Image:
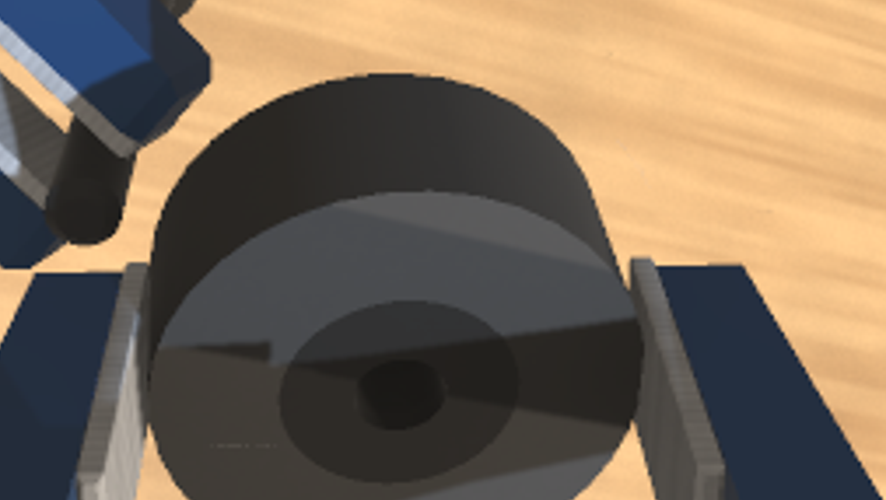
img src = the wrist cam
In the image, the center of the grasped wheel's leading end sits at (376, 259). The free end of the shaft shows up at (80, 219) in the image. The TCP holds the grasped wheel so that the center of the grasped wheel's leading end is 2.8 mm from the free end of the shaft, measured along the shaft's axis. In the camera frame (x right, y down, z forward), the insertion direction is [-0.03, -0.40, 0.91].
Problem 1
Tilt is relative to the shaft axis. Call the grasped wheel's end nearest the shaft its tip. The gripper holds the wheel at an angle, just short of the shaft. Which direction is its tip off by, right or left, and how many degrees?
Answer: Left, 6 degrees

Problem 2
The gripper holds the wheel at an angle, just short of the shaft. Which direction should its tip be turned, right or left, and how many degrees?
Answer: Right, 6 degrees

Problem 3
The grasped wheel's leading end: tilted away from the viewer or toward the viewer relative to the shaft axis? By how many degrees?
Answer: Toward, 6°

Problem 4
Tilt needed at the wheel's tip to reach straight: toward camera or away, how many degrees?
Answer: Away, 6°

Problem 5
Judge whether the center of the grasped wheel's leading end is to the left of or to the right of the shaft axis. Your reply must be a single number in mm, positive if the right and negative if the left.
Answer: 24.7

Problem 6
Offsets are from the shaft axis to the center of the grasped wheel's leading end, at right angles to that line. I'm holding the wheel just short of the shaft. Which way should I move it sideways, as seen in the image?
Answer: Left.
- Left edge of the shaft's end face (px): (55, 216)
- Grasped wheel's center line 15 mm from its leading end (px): (397, 382)
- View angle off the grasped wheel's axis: 38°
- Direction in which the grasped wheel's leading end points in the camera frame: [-0.11, -0.51, 0.85]
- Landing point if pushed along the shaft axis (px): (376, 242)
